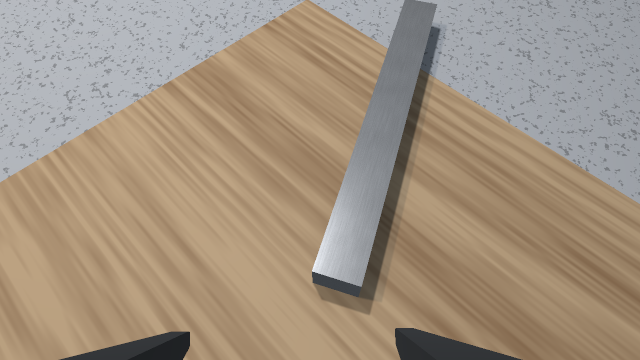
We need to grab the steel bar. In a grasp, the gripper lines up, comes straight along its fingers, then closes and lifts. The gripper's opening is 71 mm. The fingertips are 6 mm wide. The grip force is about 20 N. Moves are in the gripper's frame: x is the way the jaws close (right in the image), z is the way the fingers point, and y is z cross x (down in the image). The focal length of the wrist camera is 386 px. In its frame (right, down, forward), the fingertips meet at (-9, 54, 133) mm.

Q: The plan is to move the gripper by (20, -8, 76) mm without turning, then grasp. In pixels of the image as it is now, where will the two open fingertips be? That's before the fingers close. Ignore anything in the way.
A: (274, 270) and (404, 268)

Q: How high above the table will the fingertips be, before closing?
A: 11 mm

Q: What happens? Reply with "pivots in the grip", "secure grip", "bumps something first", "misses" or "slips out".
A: pivots in the grip

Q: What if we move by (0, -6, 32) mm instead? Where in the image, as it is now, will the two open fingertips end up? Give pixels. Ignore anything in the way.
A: (214, 295) and (380, 292)

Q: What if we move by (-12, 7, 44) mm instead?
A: (196, 318) and (351, 315)
